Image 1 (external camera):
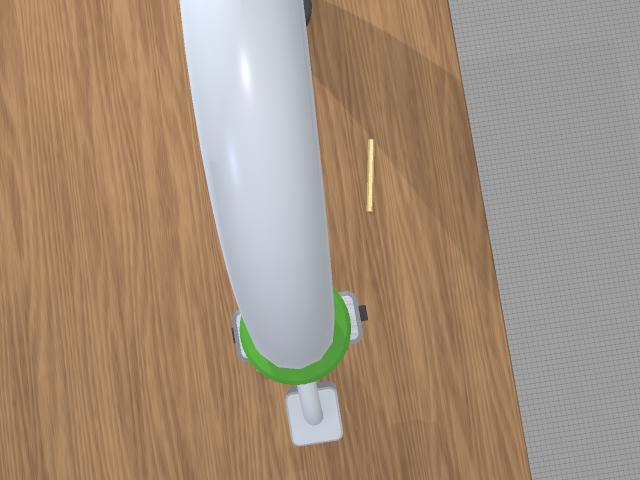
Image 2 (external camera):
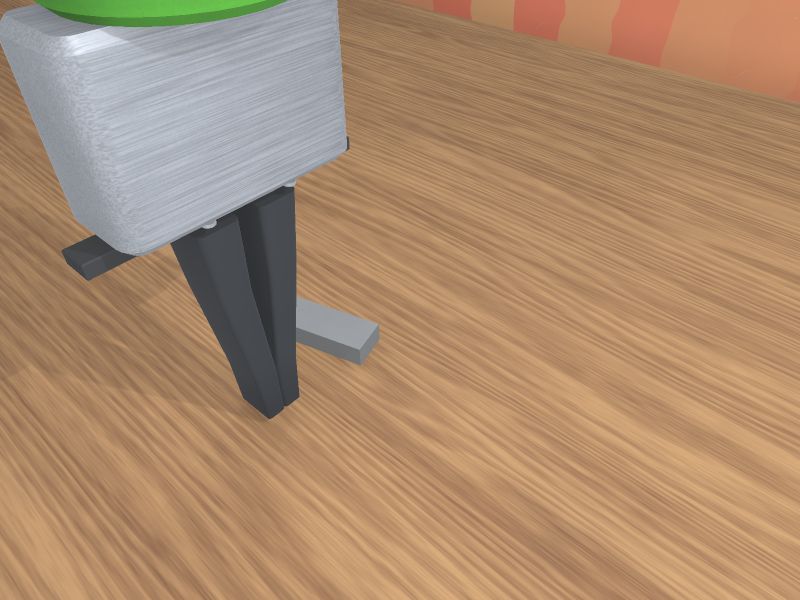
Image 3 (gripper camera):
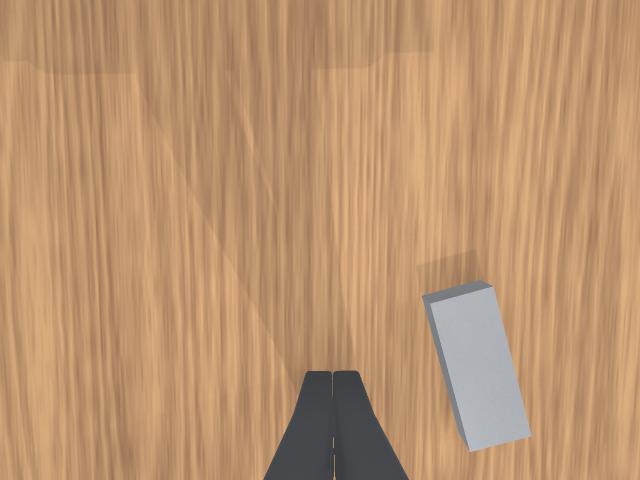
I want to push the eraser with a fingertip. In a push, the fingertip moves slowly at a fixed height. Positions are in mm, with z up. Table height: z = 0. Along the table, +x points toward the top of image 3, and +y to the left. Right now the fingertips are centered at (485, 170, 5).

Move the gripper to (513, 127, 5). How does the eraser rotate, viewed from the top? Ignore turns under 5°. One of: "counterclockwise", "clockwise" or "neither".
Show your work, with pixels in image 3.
The push goes from (332, 399) to (459, 322).
In image 3, it goes mostly right.
The center of mass is at (474, 363).
The push's line passes above the center of mass.
Pushing right, above the center of mass, turns it clockwise.
Answer: clockwise
